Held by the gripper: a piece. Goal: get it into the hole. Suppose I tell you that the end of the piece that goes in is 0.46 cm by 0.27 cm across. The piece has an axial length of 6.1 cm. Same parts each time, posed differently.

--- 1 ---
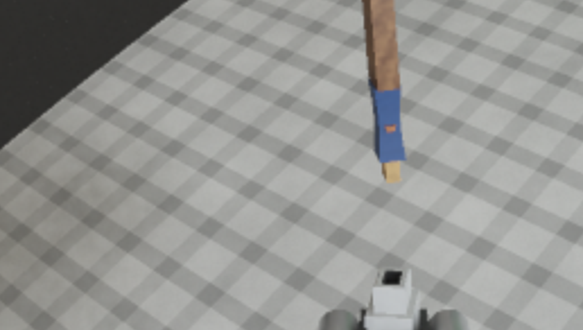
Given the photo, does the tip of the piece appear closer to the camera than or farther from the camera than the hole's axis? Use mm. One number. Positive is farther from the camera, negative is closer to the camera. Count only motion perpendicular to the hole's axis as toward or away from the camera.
1.9

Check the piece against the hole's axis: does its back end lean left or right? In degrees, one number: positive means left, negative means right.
3
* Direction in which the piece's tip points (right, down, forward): [0.08, 0.90, 0.44]

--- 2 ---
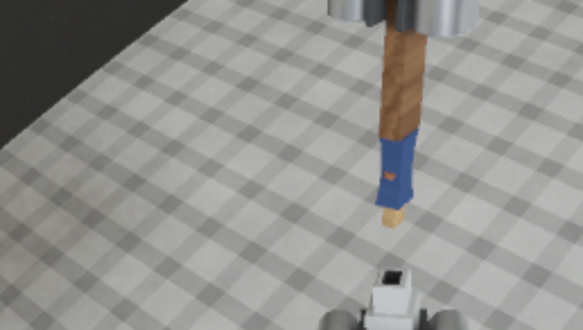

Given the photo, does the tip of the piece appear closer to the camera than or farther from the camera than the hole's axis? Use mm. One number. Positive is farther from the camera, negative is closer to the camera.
2.0

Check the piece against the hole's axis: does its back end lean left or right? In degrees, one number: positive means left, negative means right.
-5
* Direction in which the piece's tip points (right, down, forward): [-0.06, 0.90, 0.44]

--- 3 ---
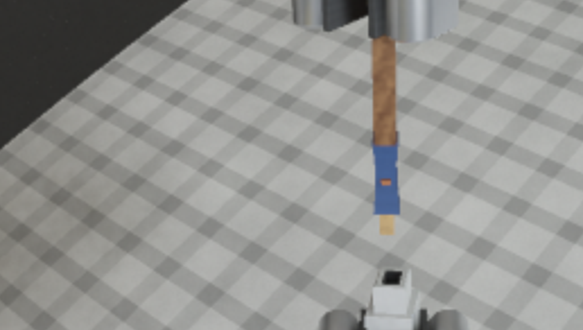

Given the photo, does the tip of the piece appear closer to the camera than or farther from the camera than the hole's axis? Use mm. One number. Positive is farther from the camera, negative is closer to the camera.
1.8

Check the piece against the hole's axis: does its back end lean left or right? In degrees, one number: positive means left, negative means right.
0
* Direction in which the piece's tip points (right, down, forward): [0.02, 0.92, 0.39]

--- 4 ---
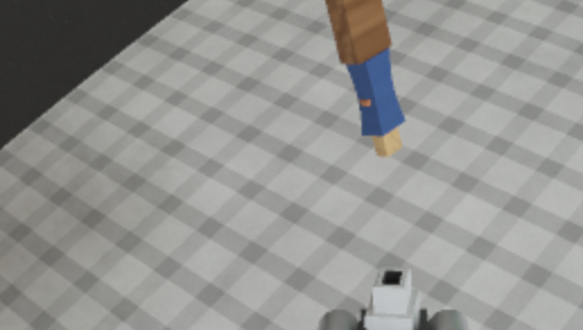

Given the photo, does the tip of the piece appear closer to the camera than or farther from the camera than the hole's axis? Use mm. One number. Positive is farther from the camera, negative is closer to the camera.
0.0

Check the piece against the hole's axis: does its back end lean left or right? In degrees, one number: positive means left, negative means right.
11
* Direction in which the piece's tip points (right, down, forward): [0.22, 0.88, 0.43]

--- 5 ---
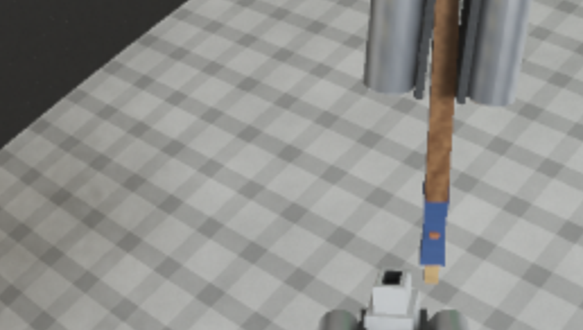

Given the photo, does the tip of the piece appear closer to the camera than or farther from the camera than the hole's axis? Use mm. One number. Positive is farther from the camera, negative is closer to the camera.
-1.1

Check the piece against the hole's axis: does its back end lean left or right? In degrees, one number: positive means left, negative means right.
-3
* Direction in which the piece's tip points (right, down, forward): [-0.02, 0.88, 0.47]

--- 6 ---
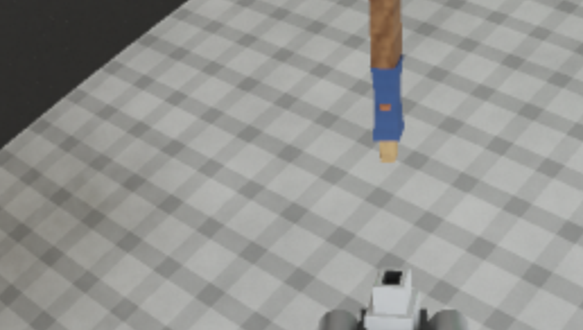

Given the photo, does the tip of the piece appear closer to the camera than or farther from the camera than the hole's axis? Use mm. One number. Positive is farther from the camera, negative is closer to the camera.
0.0

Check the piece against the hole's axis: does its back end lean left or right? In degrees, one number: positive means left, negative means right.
0
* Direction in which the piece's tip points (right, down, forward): [0.03, 0.89, 0.46]

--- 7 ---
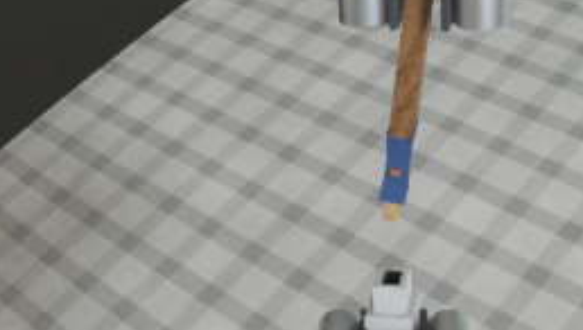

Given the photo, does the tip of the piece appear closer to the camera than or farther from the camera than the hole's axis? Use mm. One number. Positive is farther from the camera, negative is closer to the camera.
0.0

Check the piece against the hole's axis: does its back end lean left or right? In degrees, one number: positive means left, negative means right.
-8
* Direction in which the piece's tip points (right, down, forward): [-0.11, 0.84, 0.53]
